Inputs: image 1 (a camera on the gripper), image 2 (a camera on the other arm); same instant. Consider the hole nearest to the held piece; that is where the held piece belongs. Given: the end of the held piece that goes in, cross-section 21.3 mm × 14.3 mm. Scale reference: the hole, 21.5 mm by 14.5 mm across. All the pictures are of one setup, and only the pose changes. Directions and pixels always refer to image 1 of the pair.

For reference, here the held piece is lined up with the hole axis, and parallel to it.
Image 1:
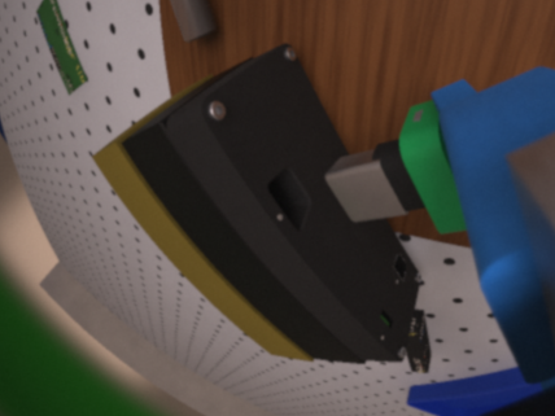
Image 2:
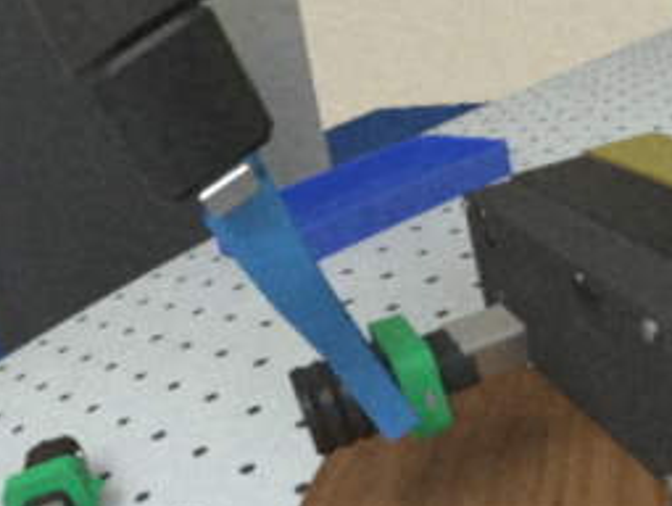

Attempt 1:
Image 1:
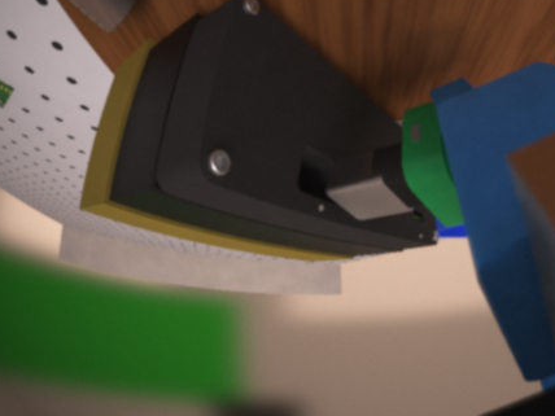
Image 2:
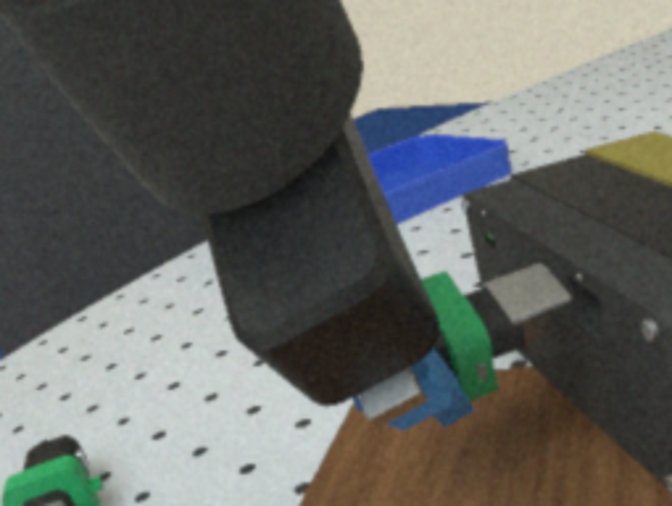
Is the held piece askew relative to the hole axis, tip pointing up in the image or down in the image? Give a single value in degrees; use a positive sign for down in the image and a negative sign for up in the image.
1
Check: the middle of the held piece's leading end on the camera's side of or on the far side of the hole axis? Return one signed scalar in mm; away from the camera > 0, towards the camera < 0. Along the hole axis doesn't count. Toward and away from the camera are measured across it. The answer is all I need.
3.4
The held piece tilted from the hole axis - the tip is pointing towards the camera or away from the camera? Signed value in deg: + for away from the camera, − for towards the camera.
0
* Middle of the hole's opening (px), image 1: [320, 175]
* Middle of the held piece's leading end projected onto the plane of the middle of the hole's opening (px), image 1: [330, 192]
